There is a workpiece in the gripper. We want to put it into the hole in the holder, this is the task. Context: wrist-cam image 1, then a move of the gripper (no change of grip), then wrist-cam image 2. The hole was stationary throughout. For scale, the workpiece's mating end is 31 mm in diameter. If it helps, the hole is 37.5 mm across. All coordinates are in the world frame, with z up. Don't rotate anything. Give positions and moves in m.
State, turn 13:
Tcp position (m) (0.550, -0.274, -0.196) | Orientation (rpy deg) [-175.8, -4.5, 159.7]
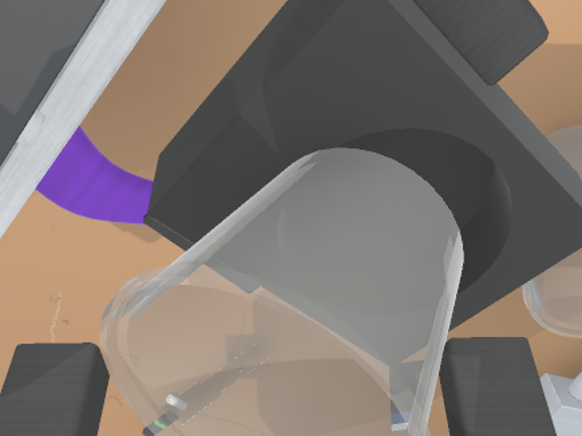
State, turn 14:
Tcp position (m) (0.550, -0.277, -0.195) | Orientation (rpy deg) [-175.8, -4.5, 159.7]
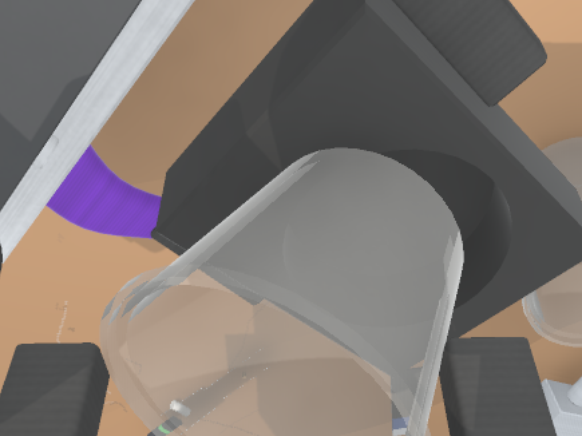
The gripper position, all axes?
(0.550, -0.277, -0.195)
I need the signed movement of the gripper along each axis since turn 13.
(0.000, -0.003, 0.001)
